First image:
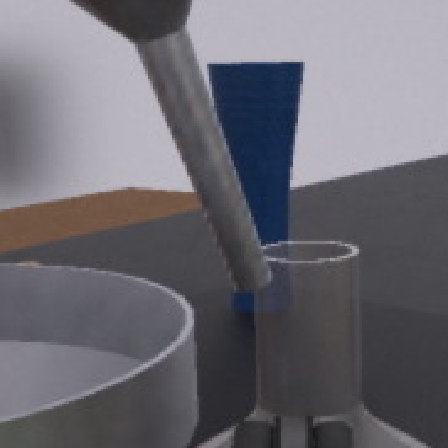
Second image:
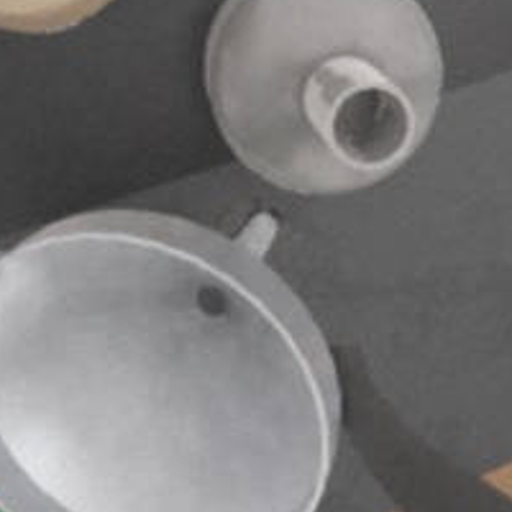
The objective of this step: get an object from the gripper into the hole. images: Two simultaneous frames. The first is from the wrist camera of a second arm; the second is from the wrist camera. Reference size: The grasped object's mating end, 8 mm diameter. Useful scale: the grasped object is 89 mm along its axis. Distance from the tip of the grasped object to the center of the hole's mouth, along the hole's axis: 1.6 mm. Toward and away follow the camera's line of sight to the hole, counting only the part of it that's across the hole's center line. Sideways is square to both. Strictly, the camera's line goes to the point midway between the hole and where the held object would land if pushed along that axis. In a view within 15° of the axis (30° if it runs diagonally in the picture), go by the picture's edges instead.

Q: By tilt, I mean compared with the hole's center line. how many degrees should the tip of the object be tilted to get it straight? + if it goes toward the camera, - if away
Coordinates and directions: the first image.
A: +11°
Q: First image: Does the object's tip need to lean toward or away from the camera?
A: It needs to lean toward the camera.
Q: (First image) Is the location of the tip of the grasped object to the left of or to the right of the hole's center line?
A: Left
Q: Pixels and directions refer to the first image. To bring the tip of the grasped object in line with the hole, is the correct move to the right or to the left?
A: Right
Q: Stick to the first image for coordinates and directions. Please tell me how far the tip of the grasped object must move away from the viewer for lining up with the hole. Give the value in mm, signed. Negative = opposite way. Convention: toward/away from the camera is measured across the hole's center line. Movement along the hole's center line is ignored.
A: 32.2
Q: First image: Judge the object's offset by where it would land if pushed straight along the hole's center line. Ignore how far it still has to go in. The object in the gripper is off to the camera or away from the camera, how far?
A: To the camera, 32.2 mm.
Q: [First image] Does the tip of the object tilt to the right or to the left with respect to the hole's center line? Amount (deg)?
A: 17 deg right
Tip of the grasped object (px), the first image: [253, 283]
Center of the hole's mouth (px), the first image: [306, 251]
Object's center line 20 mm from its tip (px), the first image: [211, 170]
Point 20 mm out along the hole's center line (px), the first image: [304, 147]
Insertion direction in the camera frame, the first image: [0.02, 0.98, 0.21]
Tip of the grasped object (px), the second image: [263, 227]
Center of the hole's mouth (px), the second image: [371, 125]
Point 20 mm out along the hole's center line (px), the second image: [392, 149]
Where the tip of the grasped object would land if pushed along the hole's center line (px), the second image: [262, 224]
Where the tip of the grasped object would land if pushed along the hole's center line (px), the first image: [253, 292]
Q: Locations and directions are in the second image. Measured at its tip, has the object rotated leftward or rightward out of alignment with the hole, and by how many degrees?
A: Rightward, 18°
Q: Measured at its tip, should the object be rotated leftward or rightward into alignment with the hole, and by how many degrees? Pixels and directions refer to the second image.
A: Leftward, 18°
